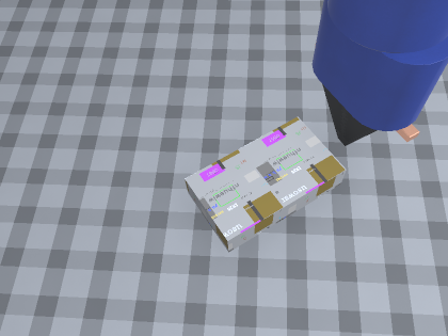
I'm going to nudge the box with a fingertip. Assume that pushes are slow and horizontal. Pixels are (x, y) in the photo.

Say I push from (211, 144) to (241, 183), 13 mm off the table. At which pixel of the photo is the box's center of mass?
(264, 181)

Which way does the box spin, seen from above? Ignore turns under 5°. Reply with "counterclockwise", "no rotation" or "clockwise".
counterclockwise
